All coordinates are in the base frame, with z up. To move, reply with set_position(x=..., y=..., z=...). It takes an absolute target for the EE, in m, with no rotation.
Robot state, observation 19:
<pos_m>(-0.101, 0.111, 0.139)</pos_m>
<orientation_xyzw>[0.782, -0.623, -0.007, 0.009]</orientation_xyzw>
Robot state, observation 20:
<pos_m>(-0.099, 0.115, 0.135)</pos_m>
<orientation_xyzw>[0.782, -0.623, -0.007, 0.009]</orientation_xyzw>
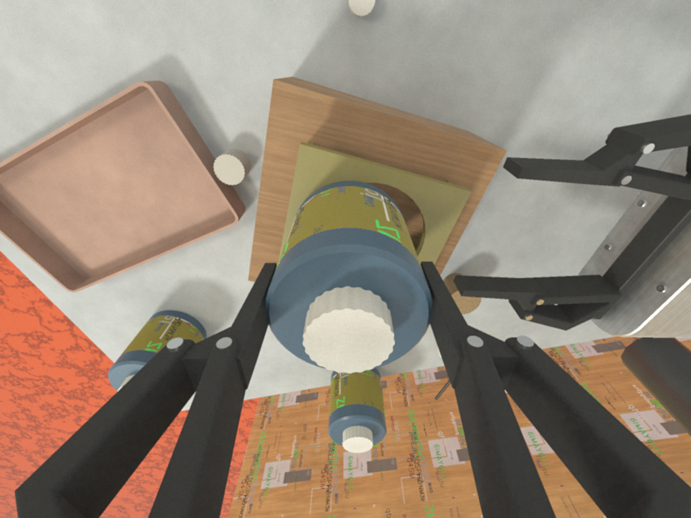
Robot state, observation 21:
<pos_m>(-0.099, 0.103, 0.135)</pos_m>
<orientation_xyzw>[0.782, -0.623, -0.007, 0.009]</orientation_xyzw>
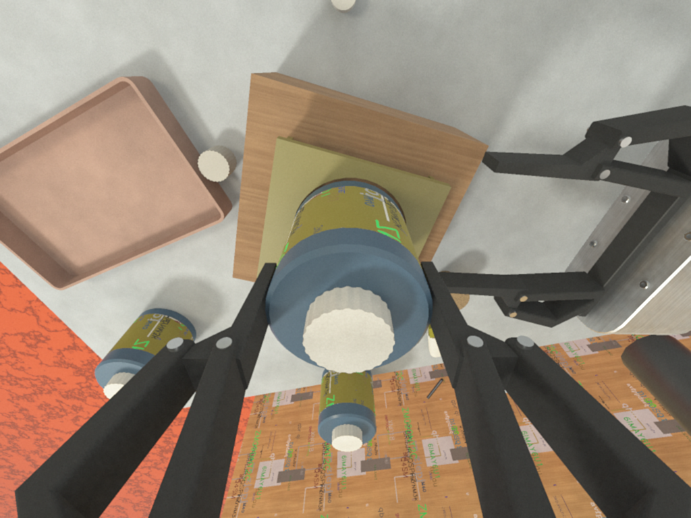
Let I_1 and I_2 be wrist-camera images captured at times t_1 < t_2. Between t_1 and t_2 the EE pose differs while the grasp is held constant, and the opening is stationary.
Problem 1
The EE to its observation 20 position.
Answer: set_position(x=-0.099, y=0.115, z=0.135)
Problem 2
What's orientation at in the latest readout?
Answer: [0.782, -0.623, -0.007, 0.009]
